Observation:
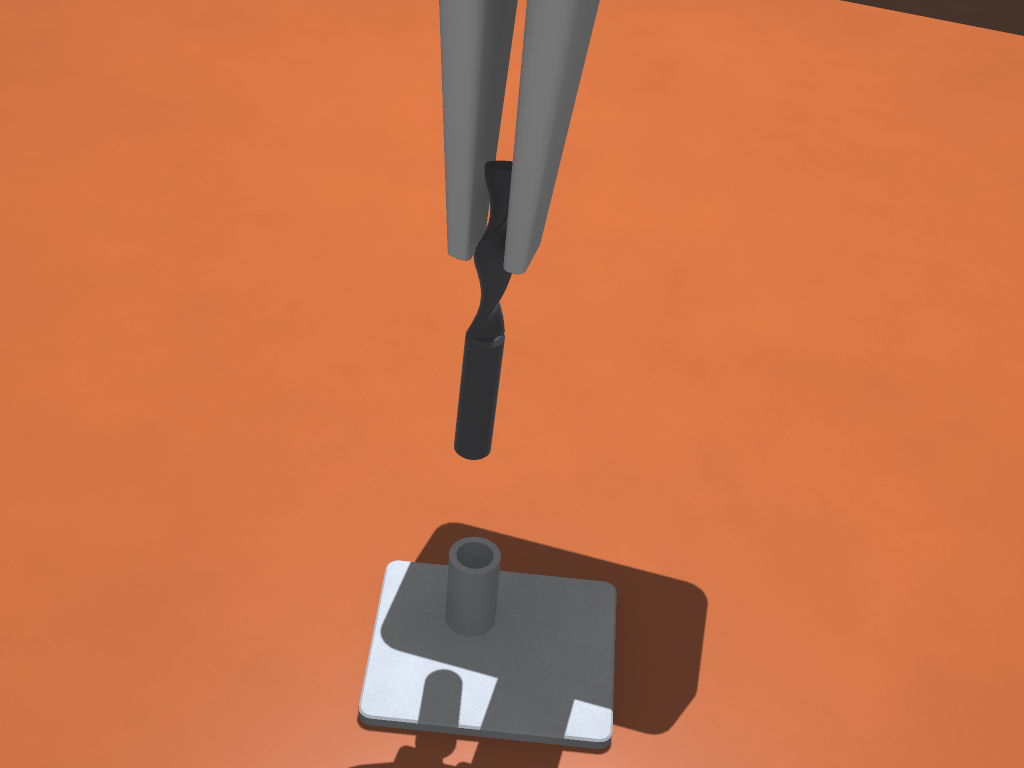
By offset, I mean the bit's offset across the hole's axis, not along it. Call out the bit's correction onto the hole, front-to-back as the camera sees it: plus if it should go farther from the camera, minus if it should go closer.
+1.5 mm
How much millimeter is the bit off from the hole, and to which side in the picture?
2.5 mm to the left
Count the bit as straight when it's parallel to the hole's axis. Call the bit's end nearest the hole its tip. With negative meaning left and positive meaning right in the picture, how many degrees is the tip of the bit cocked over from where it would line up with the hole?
-2.1°
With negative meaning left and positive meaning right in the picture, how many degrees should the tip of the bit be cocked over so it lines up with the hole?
2.1°
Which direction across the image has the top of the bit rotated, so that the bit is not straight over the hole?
Right
